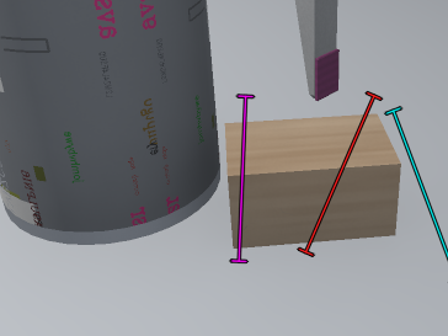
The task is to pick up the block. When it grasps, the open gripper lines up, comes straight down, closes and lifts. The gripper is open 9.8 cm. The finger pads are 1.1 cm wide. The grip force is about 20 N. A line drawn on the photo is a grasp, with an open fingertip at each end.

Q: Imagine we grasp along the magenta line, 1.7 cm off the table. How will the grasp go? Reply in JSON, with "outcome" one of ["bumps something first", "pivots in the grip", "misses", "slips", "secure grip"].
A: {"outcome": "secure grip"}
